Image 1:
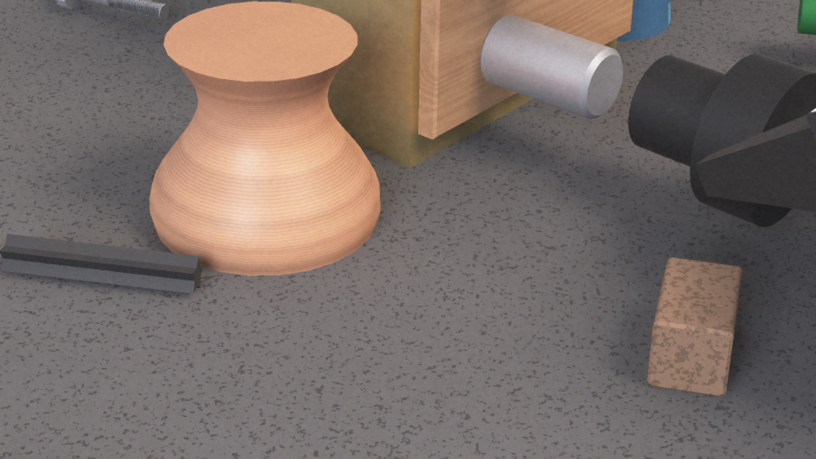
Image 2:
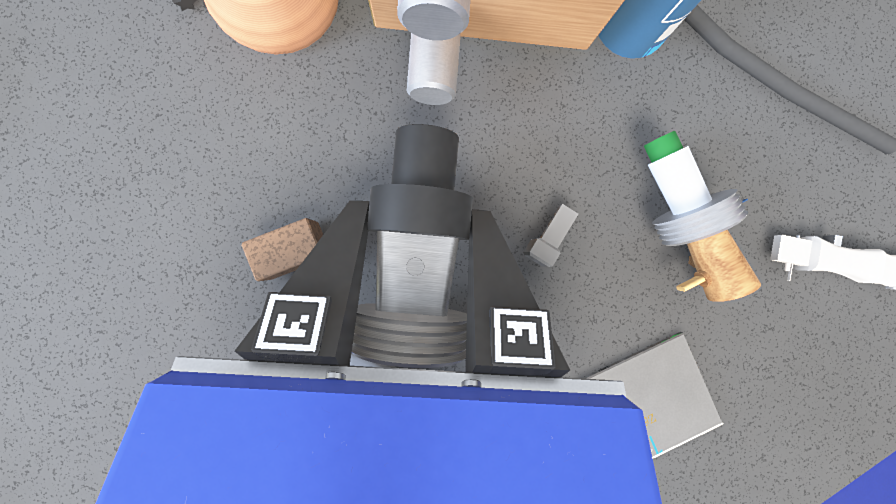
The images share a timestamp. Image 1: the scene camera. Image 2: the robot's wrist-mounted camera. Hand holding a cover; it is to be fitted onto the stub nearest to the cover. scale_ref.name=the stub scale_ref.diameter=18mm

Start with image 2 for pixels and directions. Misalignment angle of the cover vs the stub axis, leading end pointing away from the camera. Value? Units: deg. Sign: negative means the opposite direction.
-1
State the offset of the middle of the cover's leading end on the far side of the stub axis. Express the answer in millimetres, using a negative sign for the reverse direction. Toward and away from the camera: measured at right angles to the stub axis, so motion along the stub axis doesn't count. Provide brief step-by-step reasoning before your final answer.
Image 2: leading end at (427, 134), stub at (431, 96)
Image 1: leading end at (654, 100), stub at (605, 85)
Let g be the gap along the axis, d the offset away from image 2's camera, and s the offset to the right in image 2
s ≈ -0.1 mm
In image 2 it looks 12.9 mm out along the axis: 0.92 g + 0.38 d = 12.9
In image 1 it looks -0.4 mm across the axis (down is positive): 0.88 d - 0.47 s = -0.4
Solving: g = 14.2 mm, d = -0.5 mm
Final answer: -0.5
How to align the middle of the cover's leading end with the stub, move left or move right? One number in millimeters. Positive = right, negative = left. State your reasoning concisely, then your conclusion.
Leading end at (427, 134), stub at (431, 96)
Gap along the axis ≈ 14.2 mm
Pushed straight on, it lands at (430, 95)
Its miss has a component of 0.4 px left
Scale that way ≈ 2.76 px/mm
Offset = 0.4 / 2.76 = 0.1 mm
Final answer: 0.1
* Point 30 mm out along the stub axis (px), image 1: (712, 123)
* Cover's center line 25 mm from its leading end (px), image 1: (746, 134)
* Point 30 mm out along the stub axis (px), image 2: (424, 178)
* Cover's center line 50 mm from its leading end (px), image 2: (415, 272)
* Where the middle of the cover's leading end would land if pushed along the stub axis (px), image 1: (605, 83)
